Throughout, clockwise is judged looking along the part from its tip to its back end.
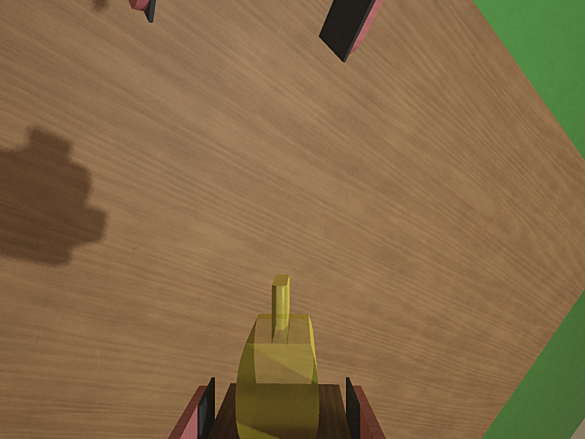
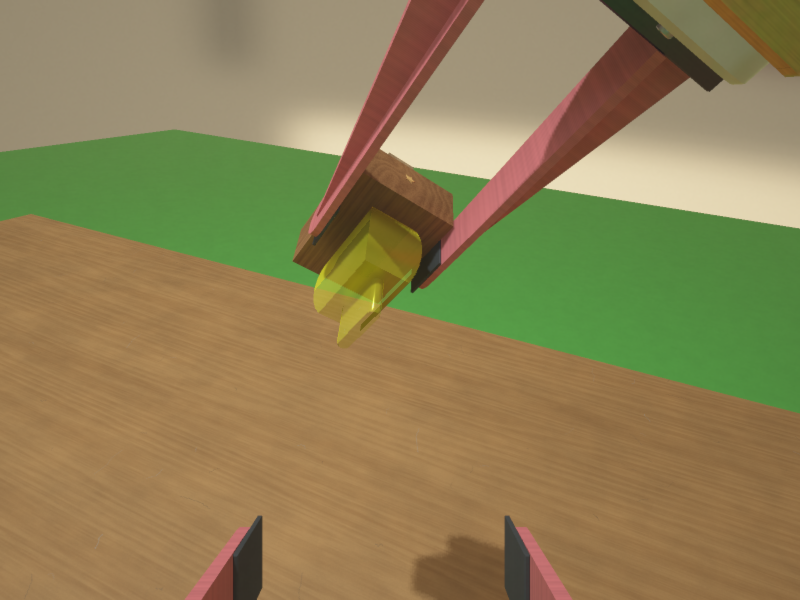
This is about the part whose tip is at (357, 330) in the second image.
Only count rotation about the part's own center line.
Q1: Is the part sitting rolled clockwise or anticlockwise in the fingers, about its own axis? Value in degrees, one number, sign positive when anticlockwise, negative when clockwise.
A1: -2

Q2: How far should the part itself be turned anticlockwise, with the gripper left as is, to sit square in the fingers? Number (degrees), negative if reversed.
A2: 2
